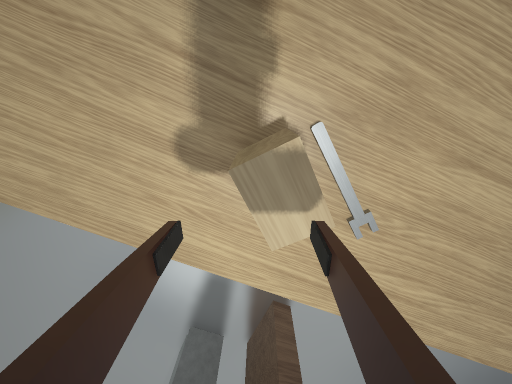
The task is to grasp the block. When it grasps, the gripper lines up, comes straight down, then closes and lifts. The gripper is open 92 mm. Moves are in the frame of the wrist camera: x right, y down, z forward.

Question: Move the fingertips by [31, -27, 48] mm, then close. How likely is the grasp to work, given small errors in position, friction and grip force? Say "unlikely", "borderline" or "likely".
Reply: likely

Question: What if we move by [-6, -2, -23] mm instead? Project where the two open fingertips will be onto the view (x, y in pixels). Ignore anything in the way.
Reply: [159, 232] and [310, 232]

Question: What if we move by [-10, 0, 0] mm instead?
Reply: [168, 228] and [296, 228]

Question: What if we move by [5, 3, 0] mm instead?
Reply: [189, 233] and [317, 233]

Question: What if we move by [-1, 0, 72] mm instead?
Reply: [205, 217] and [291, 217]
